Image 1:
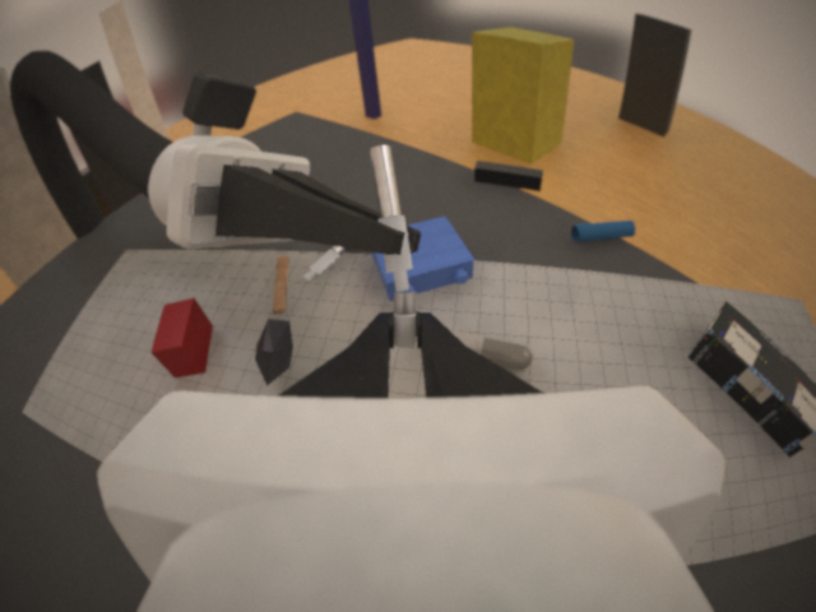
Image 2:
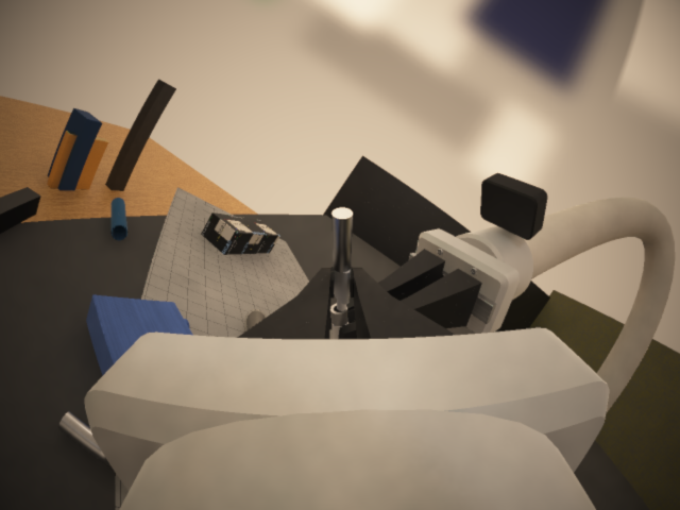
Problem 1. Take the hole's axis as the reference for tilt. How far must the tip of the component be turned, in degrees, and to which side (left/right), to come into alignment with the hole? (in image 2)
3 degrees, right
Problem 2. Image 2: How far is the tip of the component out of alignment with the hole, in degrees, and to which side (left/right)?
3 degrees, left
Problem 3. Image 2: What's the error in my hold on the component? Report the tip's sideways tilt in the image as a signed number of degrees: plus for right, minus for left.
-3°
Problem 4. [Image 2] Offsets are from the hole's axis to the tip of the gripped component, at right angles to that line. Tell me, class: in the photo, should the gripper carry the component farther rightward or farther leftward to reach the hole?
It should carry it farther leftward.
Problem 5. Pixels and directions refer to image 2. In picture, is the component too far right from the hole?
Yes
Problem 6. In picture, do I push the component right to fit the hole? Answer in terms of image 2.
No
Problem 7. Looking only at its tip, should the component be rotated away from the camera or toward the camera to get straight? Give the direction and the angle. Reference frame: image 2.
Toward the camera, 9°
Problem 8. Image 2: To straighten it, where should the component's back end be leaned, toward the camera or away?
It should be leaned away from the camera.
